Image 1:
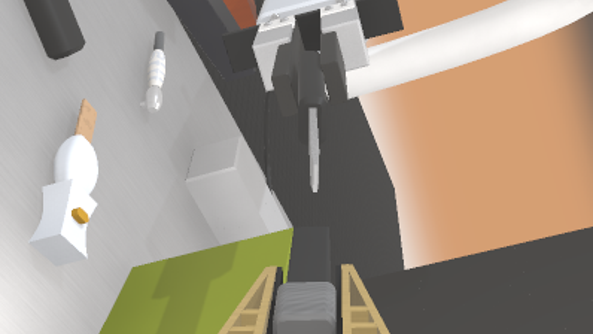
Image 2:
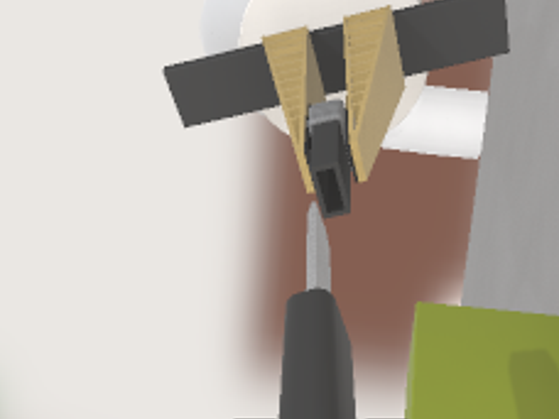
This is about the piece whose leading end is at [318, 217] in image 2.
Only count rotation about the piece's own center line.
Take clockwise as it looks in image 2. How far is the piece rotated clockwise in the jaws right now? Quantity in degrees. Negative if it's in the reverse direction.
-16
